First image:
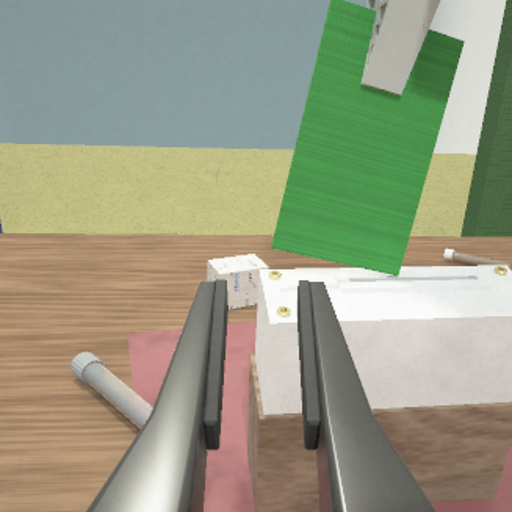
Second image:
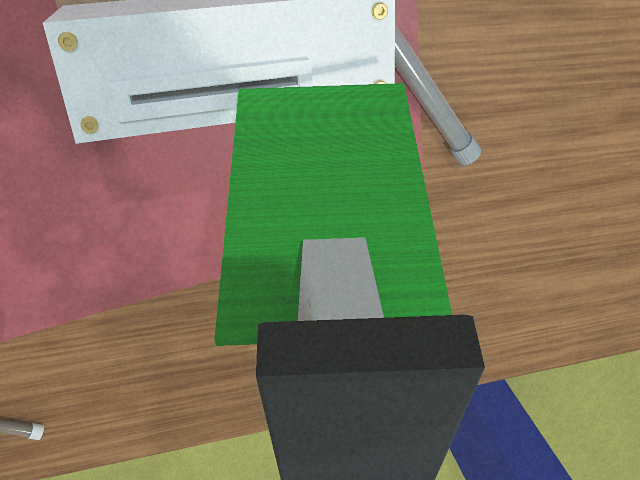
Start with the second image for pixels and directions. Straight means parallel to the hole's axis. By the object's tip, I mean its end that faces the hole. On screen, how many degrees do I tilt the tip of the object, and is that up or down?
23°, down

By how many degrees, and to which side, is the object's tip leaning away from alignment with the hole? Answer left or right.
12 degrees, right

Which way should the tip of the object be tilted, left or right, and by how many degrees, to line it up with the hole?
Left, 12 degrees

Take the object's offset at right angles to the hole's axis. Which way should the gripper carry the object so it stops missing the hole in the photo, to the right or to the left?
It should carry it to the left.

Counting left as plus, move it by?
32 mm
